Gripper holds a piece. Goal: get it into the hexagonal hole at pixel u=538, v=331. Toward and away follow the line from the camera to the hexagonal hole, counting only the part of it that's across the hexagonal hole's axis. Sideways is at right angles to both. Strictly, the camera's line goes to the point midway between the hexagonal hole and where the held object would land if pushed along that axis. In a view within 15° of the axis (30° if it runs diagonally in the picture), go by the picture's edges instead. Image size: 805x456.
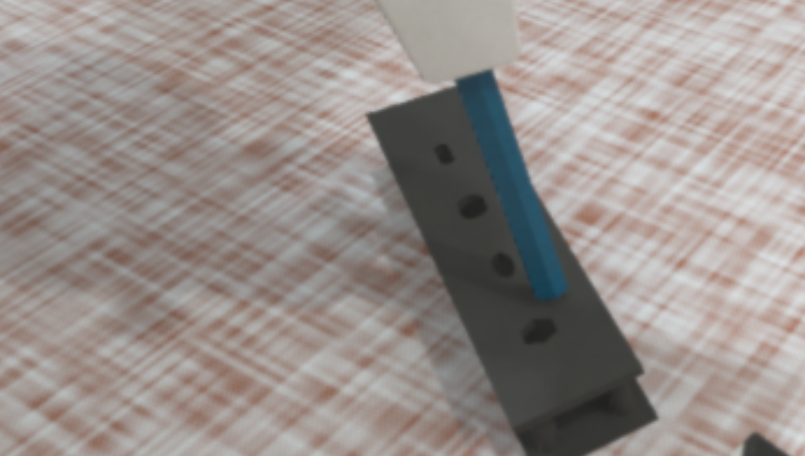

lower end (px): x=551, y=291
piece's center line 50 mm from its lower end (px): x=479, y=92
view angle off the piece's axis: 54.3°
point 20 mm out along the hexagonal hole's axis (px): x=512, y=268
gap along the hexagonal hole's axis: 1.9 mm
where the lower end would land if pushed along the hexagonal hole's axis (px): x=553, y=297
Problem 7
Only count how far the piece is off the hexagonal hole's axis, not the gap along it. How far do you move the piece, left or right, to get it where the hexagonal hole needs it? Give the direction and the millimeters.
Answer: 5.5 mm left
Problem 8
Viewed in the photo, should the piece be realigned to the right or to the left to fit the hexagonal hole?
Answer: Left
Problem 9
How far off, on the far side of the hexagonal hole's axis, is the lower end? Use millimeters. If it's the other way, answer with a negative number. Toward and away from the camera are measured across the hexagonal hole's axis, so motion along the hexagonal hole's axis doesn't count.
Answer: 8.3
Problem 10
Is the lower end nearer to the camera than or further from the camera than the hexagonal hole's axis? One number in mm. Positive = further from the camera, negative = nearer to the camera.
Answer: 8.3
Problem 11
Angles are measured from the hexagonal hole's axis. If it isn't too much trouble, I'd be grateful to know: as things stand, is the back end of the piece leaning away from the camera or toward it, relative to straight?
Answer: Away
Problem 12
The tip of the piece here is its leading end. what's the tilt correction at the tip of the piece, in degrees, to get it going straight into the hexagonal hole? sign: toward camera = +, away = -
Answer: -9.1°
